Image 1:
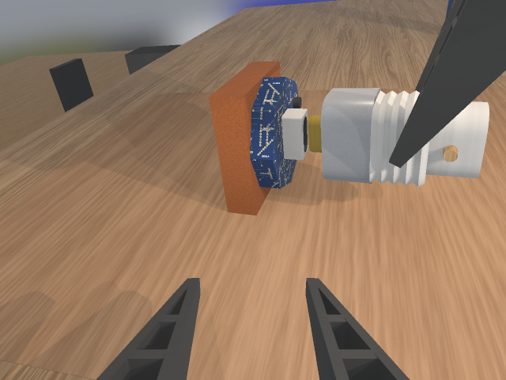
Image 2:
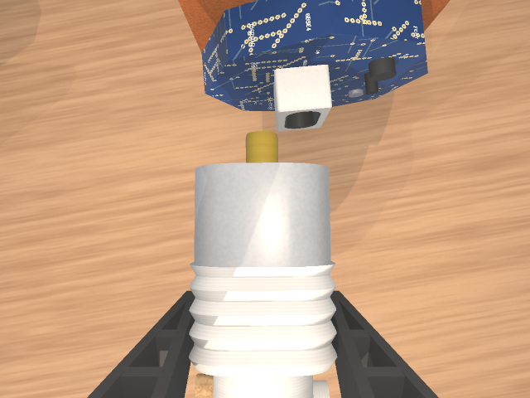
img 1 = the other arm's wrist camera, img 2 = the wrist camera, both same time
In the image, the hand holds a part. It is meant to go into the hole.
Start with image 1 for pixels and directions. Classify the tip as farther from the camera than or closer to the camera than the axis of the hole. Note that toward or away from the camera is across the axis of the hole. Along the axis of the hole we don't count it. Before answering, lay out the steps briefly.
Image 1: tip at [310, 133], hole at [305, 134]
Image 2: tip at [261, 139], hole at [301, 120]
Let g be the gap along the axis, d the offset away from image 1's camera, and s the offset downward in image 1
s ≈ -0.5 mm
In image 1 it looks 2.5 mm out along the axis: 0.98 g + 0.2 d = 2.5
In image 2 it looks -10.5 mm across the axis (right is positive): 0.87 d - 0.5 s = -10.5
Solving: g = 5.1 mm, d = -12.4 mm
Answer: closer
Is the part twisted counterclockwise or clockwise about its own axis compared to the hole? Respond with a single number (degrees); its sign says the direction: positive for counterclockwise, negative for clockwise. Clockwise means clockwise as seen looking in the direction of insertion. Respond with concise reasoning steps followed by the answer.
Across its tip, its midline runs from [309, 116] to [311, 150]
Matched to the hole, that would run from [309, 117] to [311, 150]
So it's rolled about 2° clockwise
Answer: -2
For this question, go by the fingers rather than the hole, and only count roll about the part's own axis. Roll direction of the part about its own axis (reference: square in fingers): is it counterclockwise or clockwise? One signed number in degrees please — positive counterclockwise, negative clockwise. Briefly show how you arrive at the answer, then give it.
Across its tip, its midline runs from [309, 116] to [311, 150]
Square in the fingers, that would run from [309, 116] to [311, 150]
So it's rolled about 0°
Answer: 0
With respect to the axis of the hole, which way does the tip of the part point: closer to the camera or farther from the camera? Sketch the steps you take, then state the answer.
If it were straight, the part would be seen about 79° from end-on
It's seen about 74° from end-on
Its rear end leans 79 - 74 = 5° closer to the camera, so its tip points farther from the camera
Answer: farther
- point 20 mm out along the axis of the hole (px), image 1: [344, 136]
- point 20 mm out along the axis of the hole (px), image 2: [308, 194]
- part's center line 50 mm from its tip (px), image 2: [263, 340]
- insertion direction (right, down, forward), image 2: [-0.08, -1.00, 0.04]
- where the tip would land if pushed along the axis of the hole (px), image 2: [260, 119]
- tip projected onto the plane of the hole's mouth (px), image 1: [300, 133]
